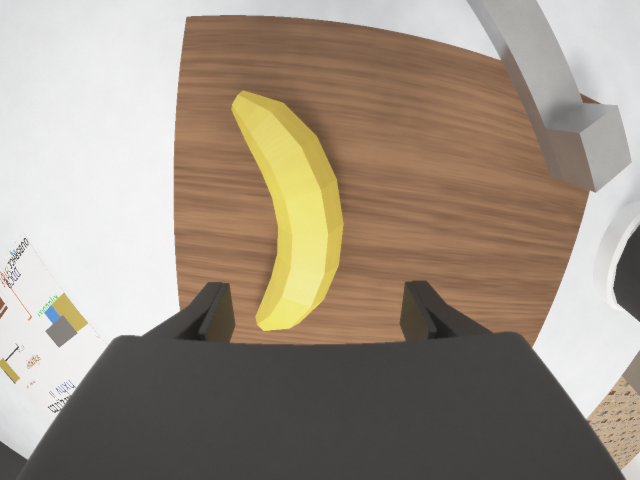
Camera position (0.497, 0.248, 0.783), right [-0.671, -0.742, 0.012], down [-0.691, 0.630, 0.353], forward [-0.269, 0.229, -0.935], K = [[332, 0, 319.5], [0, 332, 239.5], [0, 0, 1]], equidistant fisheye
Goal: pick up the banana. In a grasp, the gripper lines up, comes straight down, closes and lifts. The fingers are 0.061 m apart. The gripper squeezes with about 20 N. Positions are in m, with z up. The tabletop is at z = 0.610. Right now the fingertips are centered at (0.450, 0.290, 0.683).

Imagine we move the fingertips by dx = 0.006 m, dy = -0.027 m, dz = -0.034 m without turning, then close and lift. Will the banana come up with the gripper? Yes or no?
No
